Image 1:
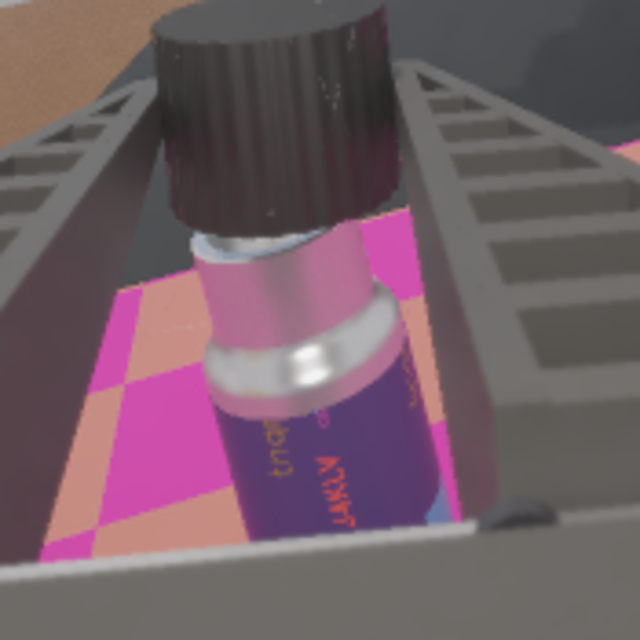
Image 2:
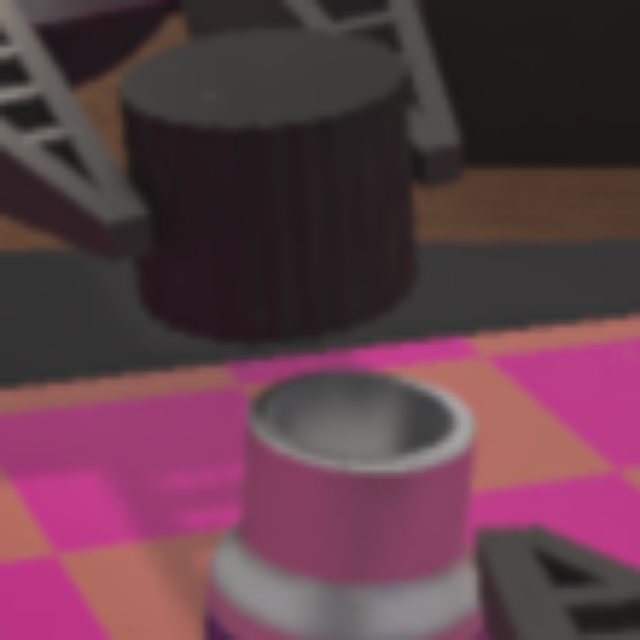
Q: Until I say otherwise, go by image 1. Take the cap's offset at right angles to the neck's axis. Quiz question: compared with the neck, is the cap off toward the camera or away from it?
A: Toward it
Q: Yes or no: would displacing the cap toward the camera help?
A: No
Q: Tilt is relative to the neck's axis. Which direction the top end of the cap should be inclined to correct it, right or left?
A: It should be inclined to the left.
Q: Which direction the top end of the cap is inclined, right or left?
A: It is inclined to the right.
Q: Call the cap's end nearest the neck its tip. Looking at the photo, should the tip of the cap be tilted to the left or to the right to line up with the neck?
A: To the right.
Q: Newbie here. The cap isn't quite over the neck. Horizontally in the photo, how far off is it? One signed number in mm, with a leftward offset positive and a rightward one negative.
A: -3.3 mm
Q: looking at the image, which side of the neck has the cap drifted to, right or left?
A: right
